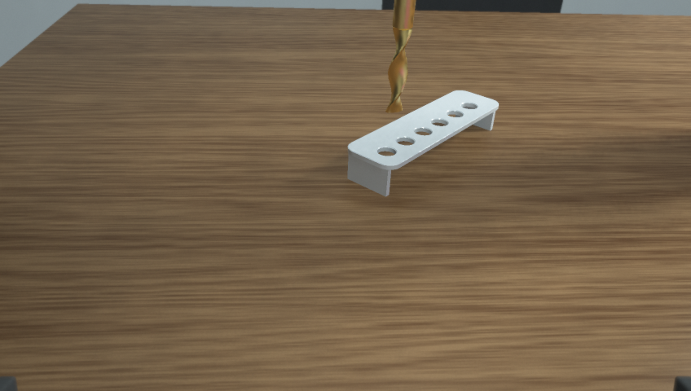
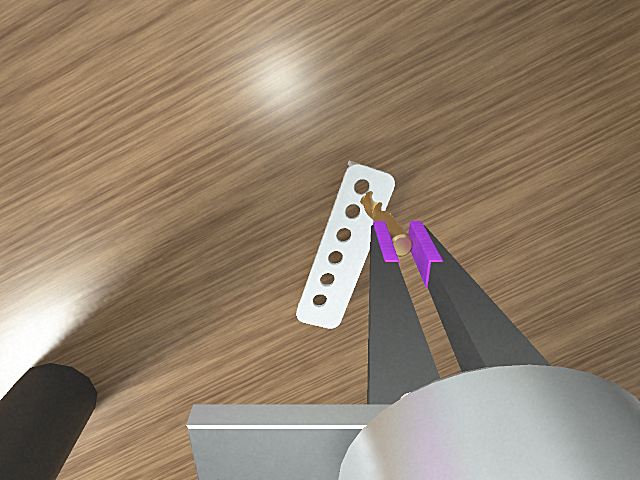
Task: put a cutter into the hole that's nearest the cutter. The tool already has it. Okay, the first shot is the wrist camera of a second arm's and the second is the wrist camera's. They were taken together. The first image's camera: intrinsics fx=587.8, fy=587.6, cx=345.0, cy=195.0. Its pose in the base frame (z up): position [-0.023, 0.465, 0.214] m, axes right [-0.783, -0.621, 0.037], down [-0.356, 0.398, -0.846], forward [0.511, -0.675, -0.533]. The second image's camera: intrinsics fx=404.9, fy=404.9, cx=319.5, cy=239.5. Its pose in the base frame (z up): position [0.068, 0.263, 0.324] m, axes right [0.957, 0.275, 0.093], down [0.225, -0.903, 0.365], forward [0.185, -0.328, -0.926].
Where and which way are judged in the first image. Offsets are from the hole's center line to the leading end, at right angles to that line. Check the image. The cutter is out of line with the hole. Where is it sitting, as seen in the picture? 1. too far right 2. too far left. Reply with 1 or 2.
1
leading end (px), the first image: [394, 110]
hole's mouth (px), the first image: [386, 151]
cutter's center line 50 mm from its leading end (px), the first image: [403, 19]
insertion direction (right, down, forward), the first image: [-0.04, 0.85, 0.53]
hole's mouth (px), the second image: [362, 187]
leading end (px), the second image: [366, 197]
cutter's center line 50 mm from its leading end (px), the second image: [384, 222]
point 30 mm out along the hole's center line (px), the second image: [371, 199]
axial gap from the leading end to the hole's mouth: 25.6 mm
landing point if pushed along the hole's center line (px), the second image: [359, 187]
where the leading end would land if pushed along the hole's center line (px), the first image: [390, 151]
